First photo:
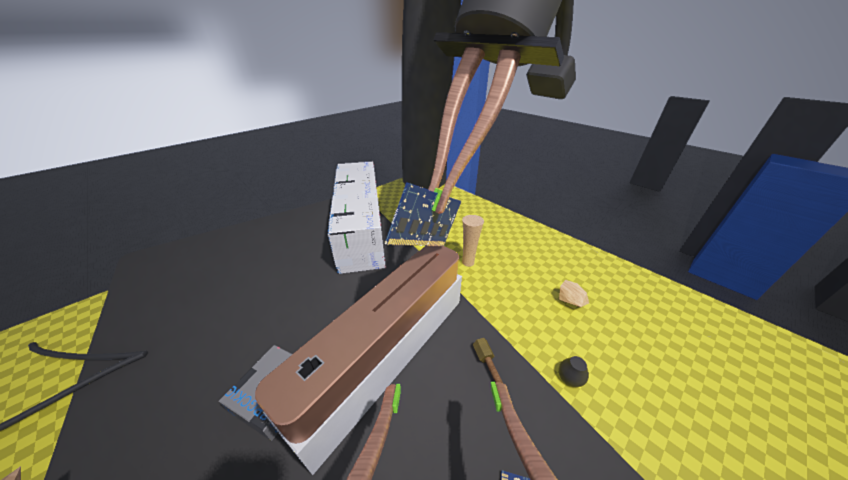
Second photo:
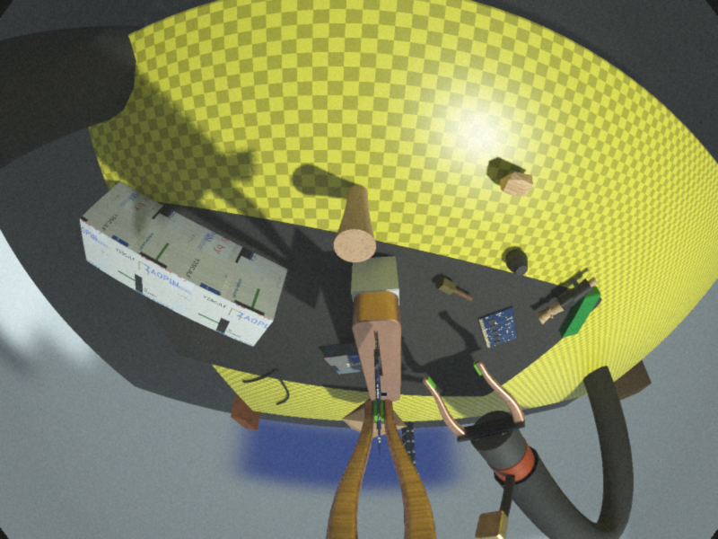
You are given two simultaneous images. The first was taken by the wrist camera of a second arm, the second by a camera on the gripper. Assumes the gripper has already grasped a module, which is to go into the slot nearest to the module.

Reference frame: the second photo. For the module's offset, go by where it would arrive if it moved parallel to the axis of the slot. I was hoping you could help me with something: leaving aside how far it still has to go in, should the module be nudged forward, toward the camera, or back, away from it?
back
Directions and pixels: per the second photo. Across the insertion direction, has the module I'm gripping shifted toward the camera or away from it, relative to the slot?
It has shifted toward the camera.
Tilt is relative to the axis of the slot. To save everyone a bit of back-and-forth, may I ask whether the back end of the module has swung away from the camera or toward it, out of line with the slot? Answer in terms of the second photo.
Toward
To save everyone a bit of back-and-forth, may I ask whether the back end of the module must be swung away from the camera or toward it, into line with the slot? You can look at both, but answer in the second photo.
Away
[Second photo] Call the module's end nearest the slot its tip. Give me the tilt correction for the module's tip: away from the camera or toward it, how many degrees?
Toward the camera, 32°
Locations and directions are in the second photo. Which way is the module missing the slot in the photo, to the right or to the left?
It's missing it to the left.
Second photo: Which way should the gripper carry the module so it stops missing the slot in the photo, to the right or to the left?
It should carry it to the right.
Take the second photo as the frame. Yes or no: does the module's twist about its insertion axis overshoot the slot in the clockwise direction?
Yes
